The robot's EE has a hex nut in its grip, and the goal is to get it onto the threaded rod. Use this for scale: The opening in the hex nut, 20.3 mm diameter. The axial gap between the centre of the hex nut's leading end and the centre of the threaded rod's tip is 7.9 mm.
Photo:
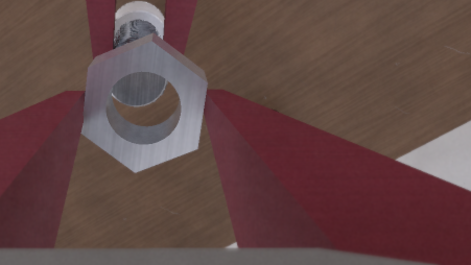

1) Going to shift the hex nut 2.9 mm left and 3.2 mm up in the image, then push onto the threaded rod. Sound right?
Not yet. Swing the hex nut's rear end 3° right, pivoting on its leading end. Then make that move, and push it straight on.
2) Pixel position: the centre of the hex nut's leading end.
(145, 93)
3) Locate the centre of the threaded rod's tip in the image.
(136, 77)
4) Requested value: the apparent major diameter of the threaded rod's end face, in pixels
58
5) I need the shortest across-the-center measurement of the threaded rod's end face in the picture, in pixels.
56
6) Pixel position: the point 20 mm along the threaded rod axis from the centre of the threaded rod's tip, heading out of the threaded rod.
(135, 93)
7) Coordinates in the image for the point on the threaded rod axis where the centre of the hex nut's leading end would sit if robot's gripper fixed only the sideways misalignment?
(135, 83)
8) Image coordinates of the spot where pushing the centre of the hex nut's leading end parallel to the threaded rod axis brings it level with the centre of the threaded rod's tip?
(145, 87)
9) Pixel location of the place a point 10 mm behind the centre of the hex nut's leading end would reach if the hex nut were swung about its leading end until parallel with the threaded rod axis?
(146, 102)
